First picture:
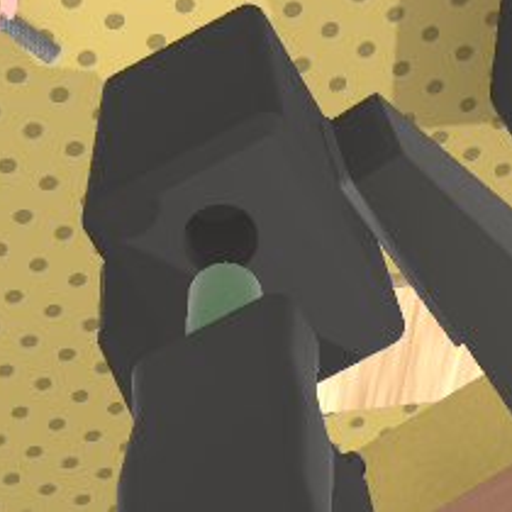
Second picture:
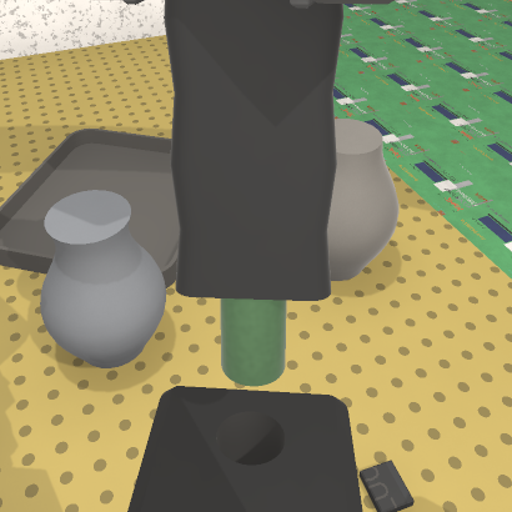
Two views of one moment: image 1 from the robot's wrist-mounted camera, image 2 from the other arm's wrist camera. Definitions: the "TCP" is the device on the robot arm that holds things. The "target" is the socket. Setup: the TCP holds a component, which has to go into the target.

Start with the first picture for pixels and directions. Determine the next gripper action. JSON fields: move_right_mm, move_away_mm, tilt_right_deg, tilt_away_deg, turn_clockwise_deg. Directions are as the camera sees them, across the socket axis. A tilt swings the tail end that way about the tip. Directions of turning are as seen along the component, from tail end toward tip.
{"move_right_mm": -0.1, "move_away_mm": 0.0, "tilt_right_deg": 2, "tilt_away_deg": 3, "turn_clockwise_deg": 0}
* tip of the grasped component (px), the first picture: (225, 295)
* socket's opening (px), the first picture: (220, 239)
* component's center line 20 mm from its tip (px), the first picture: (224, 456)
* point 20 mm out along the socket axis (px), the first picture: (230, 381)
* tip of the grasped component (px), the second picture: (253, 366)
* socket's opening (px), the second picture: (250, 436)
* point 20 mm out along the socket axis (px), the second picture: (253, 268)
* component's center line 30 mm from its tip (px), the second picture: (253, 60)
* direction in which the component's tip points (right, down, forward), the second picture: [0.01, 0.96, 0.29]
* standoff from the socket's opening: 0.0089 m
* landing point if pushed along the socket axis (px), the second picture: (251, 436)
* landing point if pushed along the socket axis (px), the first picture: (221, 238)
